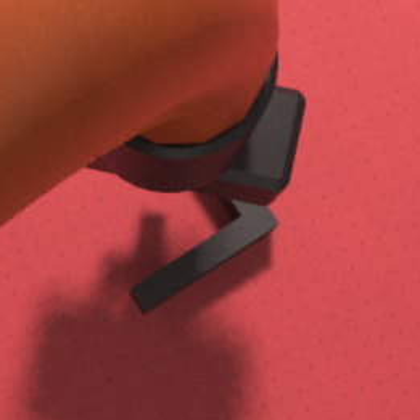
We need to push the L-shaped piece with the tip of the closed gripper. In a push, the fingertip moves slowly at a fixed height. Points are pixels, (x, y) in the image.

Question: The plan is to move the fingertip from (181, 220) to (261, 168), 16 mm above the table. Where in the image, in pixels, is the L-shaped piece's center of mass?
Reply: (211, 229)

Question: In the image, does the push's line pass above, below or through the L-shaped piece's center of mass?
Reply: Above it

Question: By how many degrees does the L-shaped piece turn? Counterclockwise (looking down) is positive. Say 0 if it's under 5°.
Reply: -18
